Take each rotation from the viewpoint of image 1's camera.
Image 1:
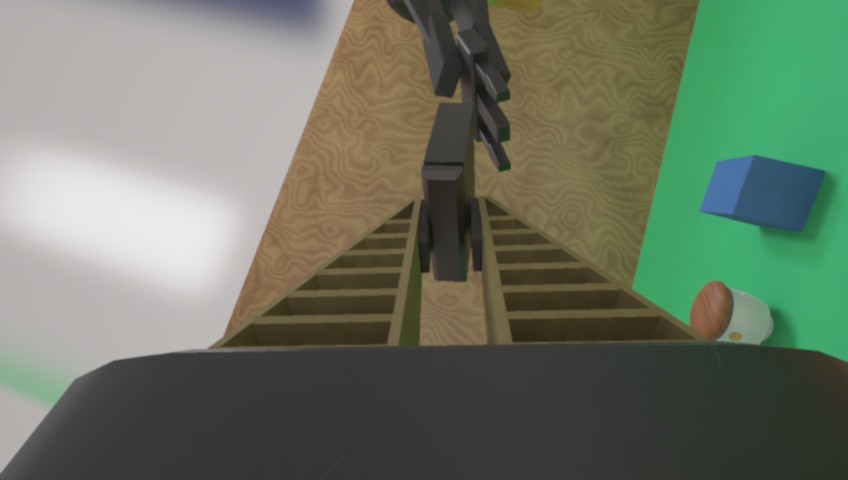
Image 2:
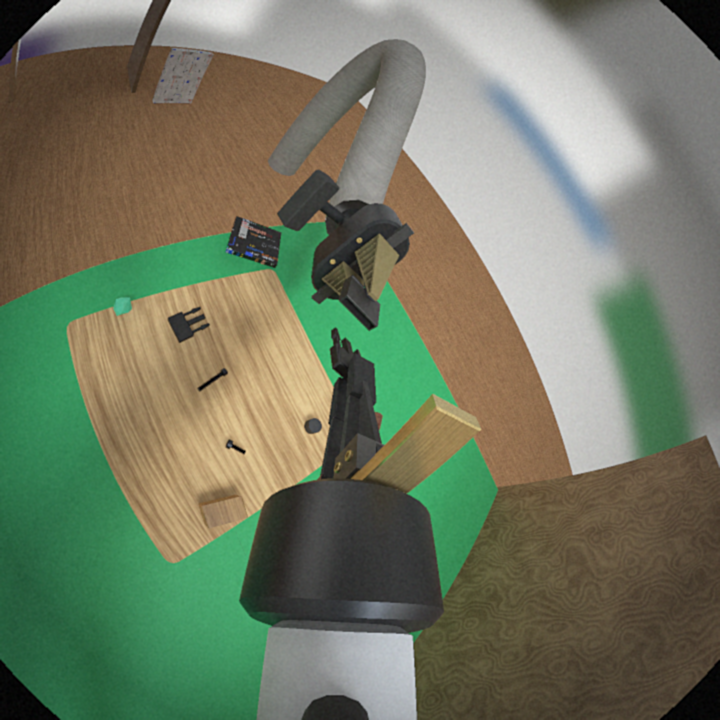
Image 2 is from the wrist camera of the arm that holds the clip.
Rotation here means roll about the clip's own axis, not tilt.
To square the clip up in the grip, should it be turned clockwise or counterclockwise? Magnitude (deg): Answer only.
clockwise, 20.9 degrees
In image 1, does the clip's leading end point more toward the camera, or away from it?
toward
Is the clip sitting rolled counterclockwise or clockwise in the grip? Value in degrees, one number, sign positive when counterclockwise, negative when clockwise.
20.9
